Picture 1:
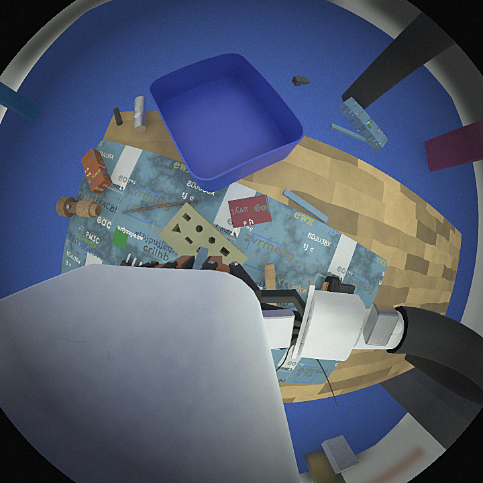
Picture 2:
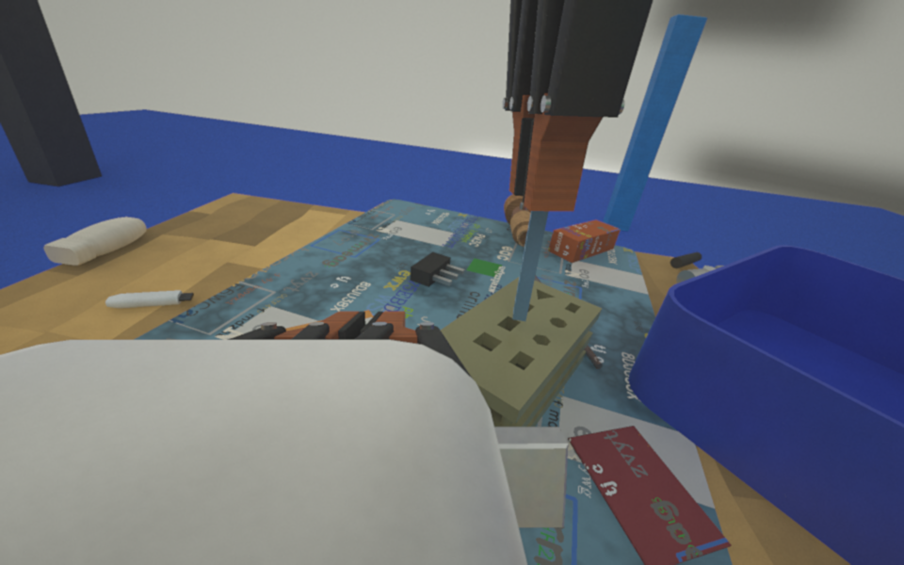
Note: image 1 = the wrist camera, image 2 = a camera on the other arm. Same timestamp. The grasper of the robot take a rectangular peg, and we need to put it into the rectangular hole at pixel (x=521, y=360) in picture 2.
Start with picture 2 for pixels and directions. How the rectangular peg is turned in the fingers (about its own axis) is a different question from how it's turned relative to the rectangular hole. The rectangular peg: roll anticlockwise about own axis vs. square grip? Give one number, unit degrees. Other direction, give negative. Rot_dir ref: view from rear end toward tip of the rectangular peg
-16
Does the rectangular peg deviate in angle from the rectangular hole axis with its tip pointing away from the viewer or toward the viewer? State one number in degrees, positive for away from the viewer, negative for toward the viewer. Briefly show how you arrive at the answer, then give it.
Tip at (519, 314)
50 mm back along its center line: (536, 226)
If it were straight, that would be at (541, 223)
The difference has a component of 3.7 px toward the viewer
At about 0.74 px/mm, that's 3.7 / 0.74 = 5.0 mm
Its rear end leans asin(5.0 / 50) = 6° that way, so its tip points away from the viewer
=> 6
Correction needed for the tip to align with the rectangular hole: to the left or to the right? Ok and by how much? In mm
6.4 mm right
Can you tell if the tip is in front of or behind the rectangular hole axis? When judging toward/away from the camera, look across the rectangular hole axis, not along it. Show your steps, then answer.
Tip at (519, 314), rectangular hole at (521, 360)
Gap along the axis ≈ 8.8 mm
Pushed straight in, it lands at (516, 328)
Its miss has a component of 29.1 px away from the viewer
Scale that way ≈ 1.22 px/mm
Offset = 29.1 / 1.22 = 23.9 mm
=> Behind
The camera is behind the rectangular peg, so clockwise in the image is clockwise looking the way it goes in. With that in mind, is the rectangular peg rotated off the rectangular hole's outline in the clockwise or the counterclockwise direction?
It's rotated off in the counterclockwise direction.
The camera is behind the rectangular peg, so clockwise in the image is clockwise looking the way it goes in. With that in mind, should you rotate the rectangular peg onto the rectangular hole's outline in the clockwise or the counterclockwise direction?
Rotate it in the clockwise direction.
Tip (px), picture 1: (203, 250)
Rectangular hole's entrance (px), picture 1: (224, 251)
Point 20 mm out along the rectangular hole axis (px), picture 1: (224, 254)
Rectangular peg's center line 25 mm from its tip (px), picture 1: (202, 254)
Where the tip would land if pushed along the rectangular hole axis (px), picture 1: (204, 249)
